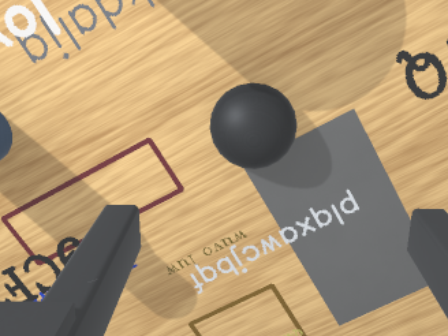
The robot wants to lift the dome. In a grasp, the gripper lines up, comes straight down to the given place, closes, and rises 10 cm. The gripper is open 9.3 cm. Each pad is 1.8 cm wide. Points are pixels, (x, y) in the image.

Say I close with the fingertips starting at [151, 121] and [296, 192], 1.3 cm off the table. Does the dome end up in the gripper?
No
